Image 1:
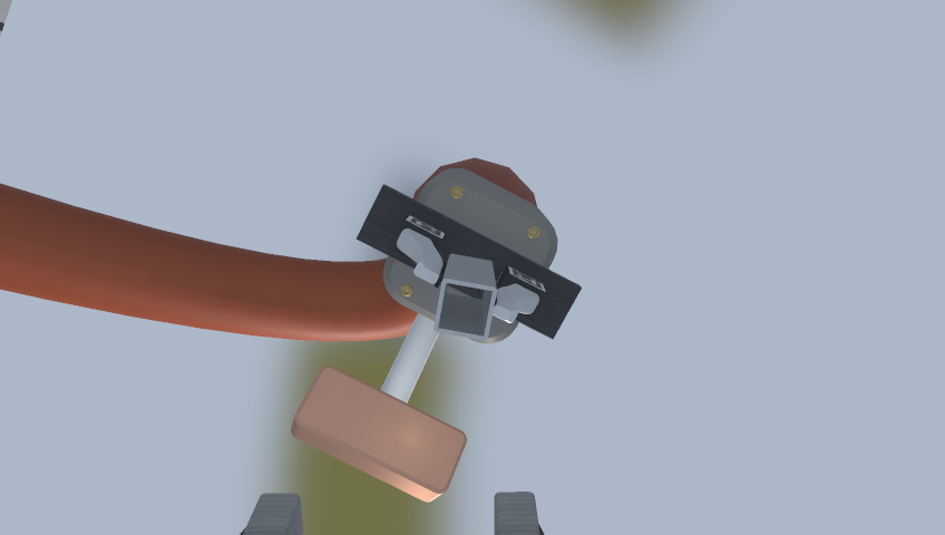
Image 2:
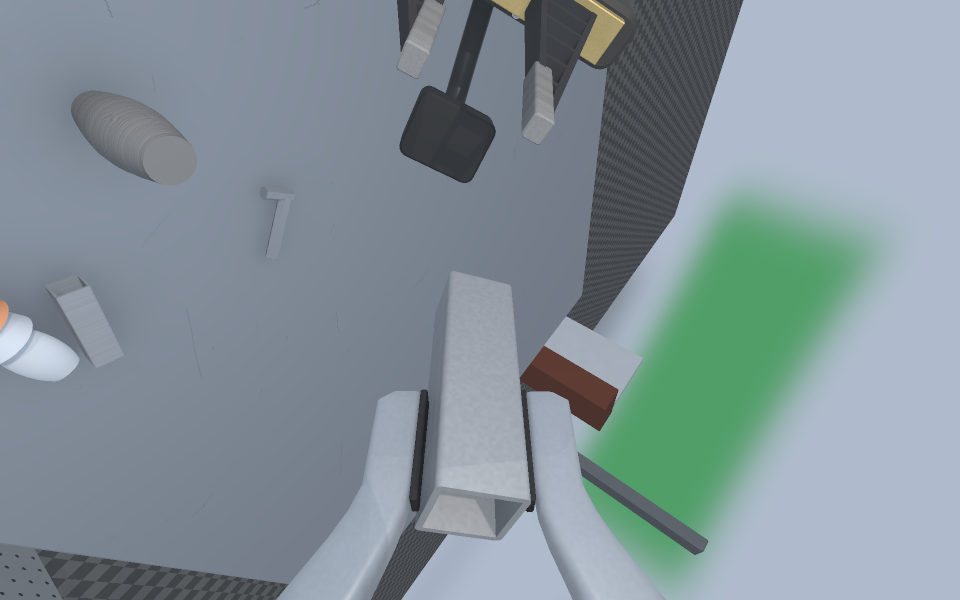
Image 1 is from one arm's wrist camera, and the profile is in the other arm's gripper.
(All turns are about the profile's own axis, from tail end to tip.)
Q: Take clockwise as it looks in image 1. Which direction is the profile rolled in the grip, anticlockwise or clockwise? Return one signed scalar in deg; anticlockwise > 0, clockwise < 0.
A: 17
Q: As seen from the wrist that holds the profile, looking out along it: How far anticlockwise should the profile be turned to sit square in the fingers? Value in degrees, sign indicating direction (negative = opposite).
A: 17
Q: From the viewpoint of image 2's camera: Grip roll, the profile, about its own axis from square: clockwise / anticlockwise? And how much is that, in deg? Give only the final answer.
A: Clockwise, 17 degrees
